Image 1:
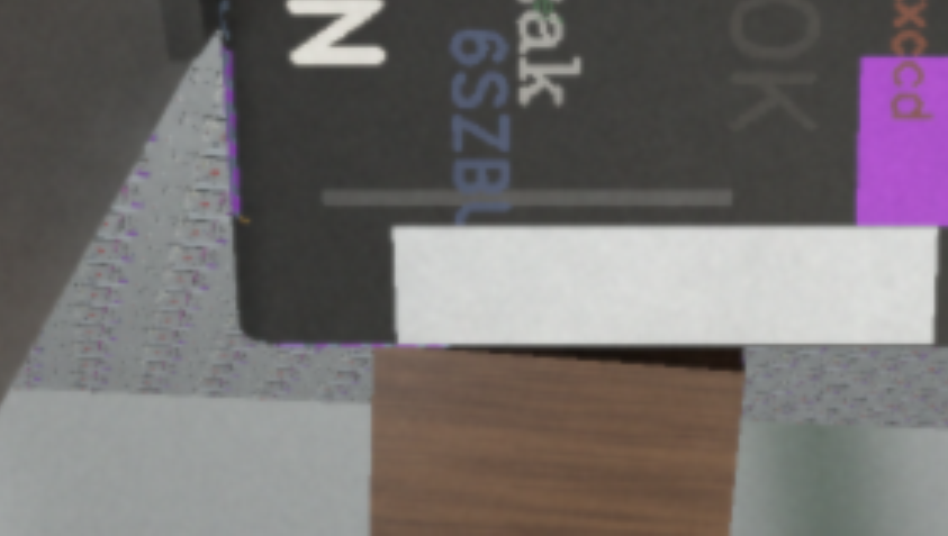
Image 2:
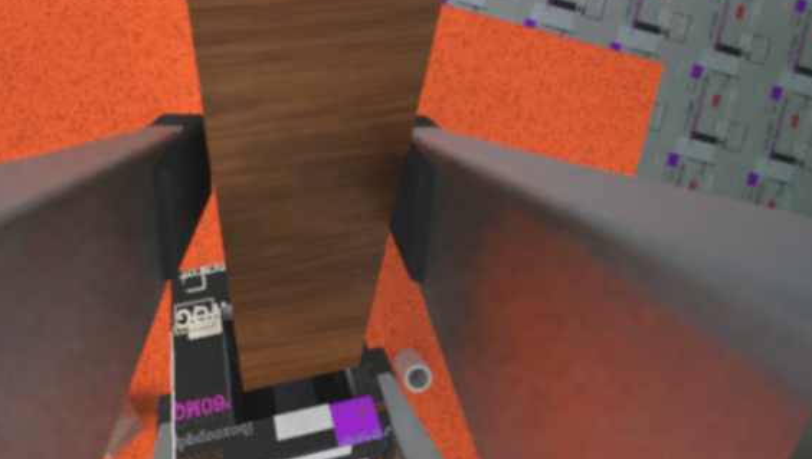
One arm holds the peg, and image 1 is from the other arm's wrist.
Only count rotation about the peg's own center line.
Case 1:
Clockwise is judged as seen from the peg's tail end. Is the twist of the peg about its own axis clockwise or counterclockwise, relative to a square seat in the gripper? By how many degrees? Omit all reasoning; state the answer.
13° counterclockwise
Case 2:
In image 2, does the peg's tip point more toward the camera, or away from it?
away
